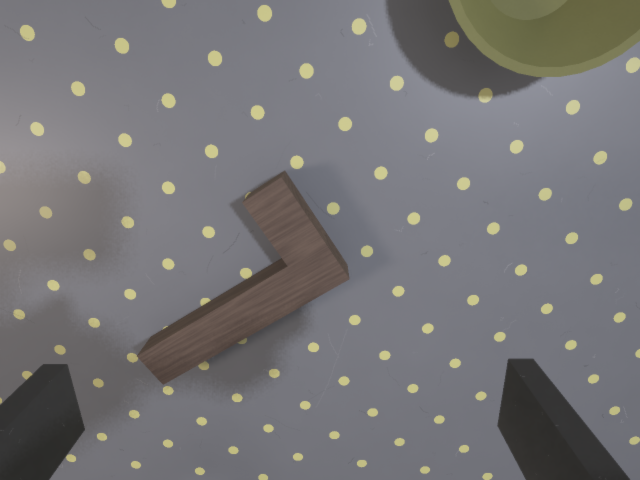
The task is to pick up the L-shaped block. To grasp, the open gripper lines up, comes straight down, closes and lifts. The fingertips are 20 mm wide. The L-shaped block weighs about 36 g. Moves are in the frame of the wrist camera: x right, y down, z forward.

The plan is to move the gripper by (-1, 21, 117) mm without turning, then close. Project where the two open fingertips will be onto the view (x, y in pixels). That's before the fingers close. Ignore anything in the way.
(206, 351) and (403, 348)

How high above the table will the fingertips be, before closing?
9 mm

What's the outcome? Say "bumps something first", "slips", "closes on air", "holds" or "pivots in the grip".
bumps something first

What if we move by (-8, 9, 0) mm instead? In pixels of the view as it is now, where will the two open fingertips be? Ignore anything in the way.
(49, 428) and (469, 424)

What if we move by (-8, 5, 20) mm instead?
(93, 383) and (444, 379)

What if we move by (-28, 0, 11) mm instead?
(6, 378) and (384, 374)
